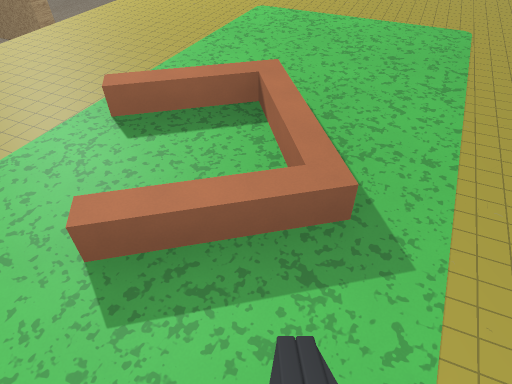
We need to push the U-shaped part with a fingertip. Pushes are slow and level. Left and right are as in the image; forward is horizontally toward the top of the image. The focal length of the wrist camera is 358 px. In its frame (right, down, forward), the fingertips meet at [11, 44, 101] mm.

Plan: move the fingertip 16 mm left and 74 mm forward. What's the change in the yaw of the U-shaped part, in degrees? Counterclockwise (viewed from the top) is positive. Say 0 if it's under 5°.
0
